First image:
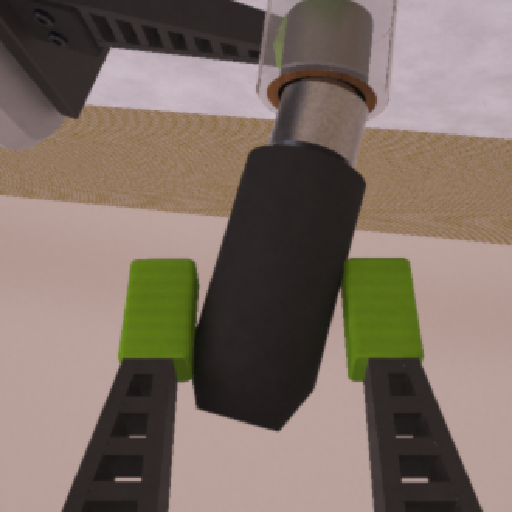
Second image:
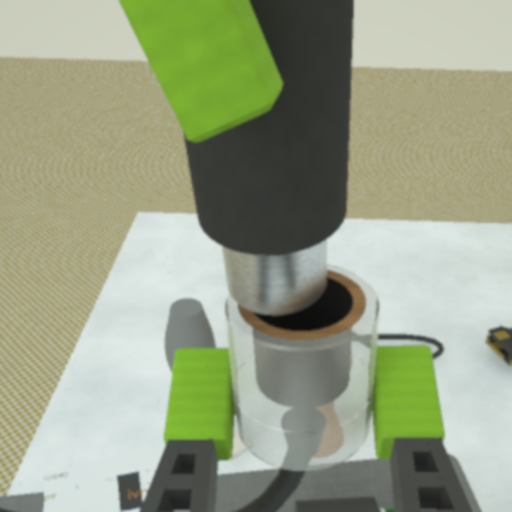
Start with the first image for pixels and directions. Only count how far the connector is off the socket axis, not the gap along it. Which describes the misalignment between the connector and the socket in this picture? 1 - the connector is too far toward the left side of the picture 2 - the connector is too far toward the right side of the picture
2
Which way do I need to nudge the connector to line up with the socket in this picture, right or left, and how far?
Left, 1 mm
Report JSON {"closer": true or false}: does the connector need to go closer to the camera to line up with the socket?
{"closer": false}
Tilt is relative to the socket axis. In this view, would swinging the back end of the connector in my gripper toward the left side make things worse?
Yes
